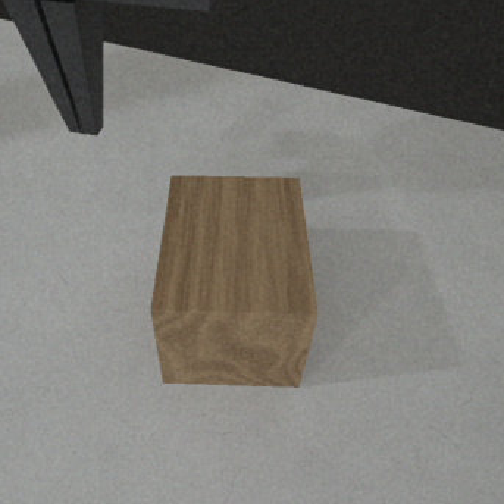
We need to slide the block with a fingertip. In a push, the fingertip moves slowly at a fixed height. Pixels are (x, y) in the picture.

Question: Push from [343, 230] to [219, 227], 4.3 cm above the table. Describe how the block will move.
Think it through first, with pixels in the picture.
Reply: In the picture, it goes mostly left.
The center of mass is at [232, 277]. Projected to the push's height, it's at [233, 256].
The push's line passes above the center of mass.
Pushing left, above the center of mass, turns it counterclockwise.
Answer: It slides, and turns counterclockwise by about 40° (seen from above).
